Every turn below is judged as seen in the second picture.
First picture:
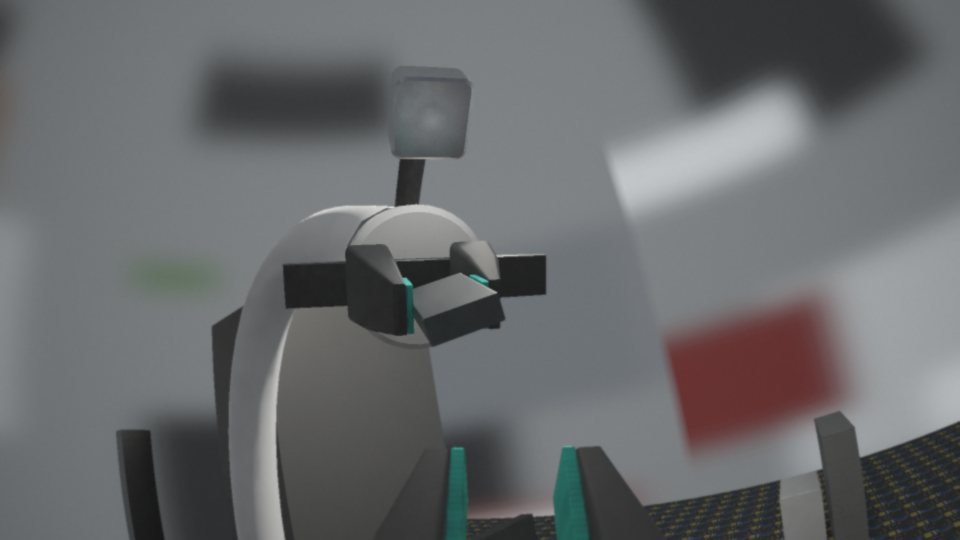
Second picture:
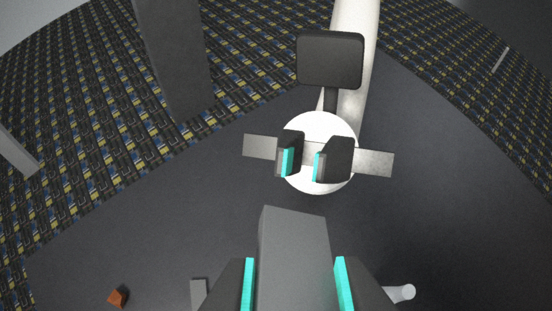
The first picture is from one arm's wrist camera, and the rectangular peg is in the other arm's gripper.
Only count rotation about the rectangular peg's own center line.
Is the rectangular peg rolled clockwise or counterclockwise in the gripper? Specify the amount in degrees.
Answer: Clockwise, 16.4 degrees

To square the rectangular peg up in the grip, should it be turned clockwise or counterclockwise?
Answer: Counterclockwise
